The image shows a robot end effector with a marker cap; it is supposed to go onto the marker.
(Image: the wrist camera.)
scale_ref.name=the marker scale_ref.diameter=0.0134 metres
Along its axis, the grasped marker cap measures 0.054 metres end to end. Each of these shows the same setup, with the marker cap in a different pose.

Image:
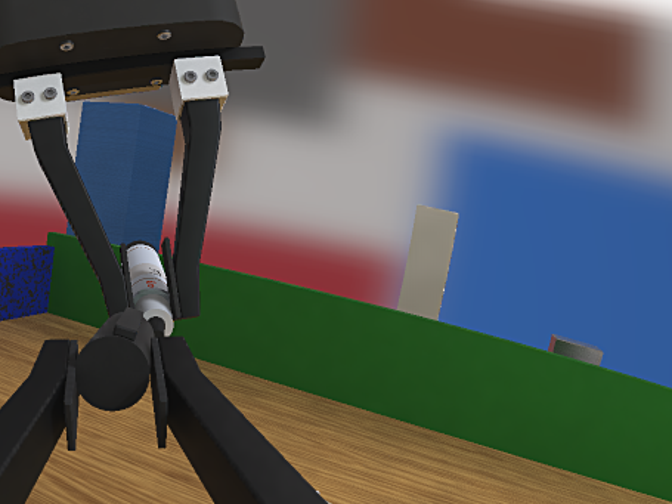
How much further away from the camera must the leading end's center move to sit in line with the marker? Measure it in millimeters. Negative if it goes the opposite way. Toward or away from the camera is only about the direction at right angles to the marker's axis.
1.9
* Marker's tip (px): (158, 336)
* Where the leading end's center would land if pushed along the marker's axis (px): (126, 336)

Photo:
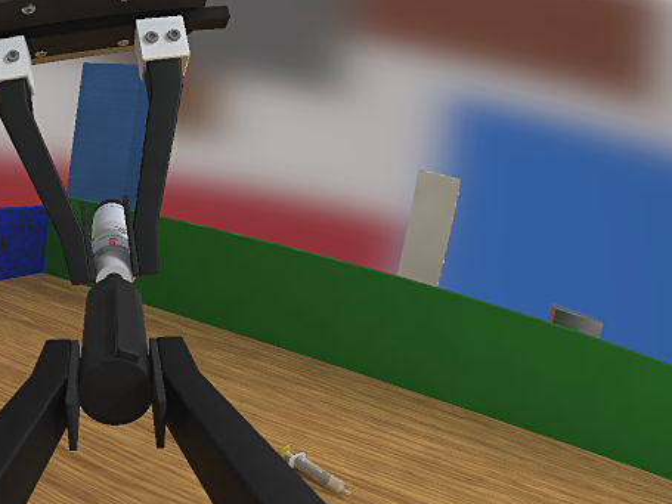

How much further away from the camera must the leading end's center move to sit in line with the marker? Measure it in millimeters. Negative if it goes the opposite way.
0.0
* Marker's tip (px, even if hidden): (114, 292)
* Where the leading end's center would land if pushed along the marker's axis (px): (113, 292)

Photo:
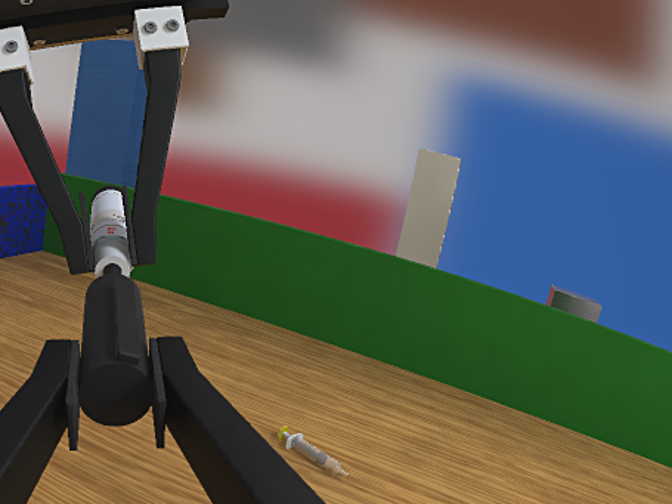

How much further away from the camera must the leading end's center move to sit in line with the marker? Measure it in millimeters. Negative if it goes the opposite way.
0.0
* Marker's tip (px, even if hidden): (112, 282)
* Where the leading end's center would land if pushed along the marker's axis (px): (112, 282)

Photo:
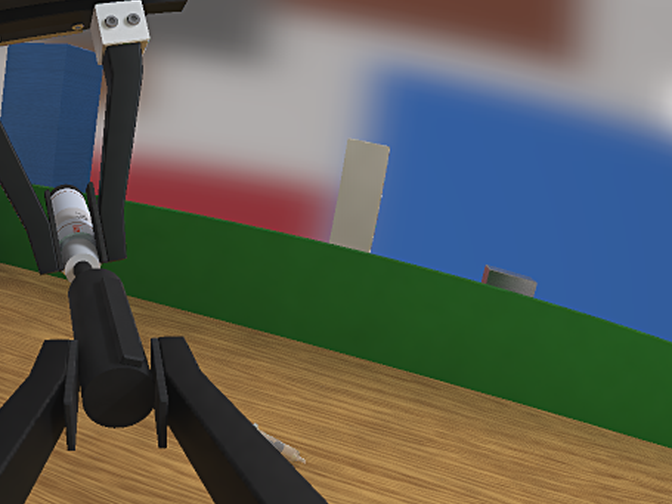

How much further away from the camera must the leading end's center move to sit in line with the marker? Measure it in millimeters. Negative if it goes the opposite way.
-0.6
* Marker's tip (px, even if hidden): (85, 280)
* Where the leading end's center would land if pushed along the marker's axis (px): (92, 280)
